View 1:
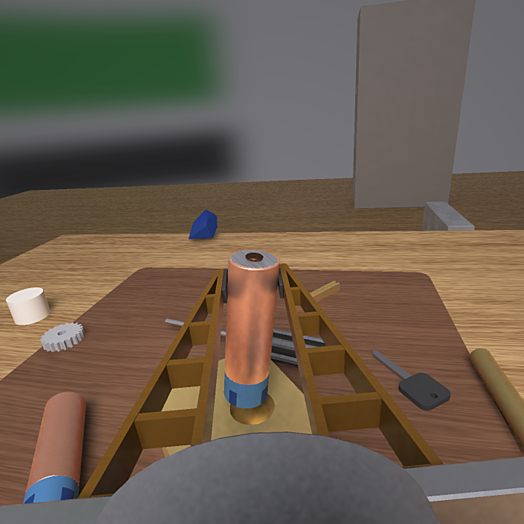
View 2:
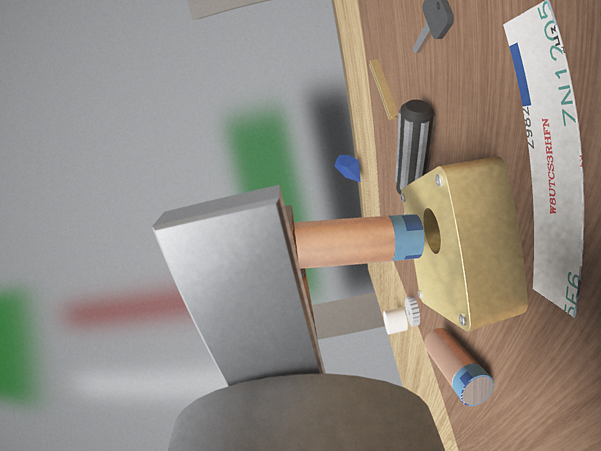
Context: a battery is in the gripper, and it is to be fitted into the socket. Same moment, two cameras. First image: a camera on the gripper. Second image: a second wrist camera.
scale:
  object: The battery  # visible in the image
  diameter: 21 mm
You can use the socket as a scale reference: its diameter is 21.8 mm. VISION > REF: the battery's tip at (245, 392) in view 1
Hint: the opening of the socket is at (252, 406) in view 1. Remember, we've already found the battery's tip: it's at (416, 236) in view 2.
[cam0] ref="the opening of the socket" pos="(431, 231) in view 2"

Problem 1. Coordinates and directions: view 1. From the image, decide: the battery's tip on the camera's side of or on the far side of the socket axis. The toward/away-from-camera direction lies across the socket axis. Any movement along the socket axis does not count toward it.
far side
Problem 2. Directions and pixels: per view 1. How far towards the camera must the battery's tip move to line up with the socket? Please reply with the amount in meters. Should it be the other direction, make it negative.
0.0029
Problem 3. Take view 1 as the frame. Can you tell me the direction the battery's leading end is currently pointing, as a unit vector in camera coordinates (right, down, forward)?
[-0.07, 0.92, 0.39]
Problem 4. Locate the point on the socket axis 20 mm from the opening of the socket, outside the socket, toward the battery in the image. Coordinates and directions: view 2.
(391, 239)
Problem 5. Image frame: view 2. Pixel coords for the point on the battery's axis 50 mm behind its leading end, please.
(310, 244)
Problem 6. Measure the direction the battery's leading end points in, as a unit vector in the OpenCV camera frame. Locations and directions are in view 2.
[1.00, -0.07, 0.00]
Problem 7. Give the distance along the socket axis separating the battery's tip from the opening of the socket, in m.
0.0066 m
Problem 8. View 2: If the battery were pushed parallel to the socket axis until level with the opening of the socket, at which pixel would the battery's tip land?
(429, 233)
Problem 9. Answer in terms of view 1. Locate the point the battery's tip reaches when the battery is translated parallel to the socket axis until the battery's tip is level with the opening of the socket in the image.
(246, 402)
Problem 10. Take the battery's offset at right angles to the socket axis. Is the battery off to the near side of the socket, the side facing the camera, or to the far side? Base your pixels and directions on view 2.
far
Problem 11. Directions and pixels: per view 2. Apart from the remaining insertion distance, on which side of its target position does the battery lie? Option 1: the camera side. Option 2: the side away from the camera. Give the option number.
2
